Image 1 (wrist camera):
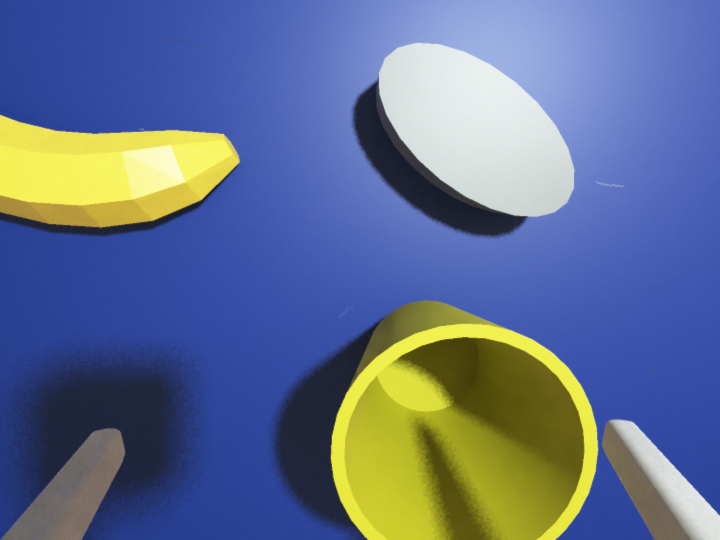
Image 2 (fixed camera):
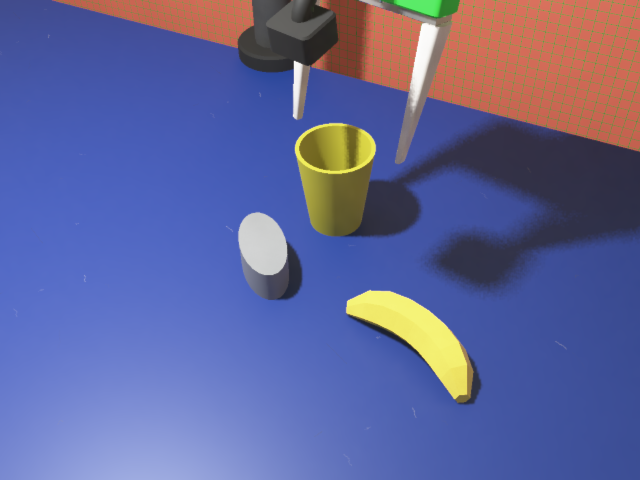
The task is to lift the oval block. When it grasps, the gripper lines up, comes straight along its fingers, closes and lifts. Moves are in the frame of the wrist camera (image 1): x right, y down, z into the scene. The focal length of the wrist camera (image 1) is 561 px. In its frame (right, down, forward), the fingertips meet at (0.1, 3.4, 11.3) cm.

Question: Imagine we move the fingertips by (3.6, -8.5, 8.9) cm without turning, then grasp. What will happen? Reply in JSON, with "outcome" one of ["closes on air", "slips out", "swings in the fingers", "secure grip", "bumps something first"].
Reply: {"outcome": "secure grip"}
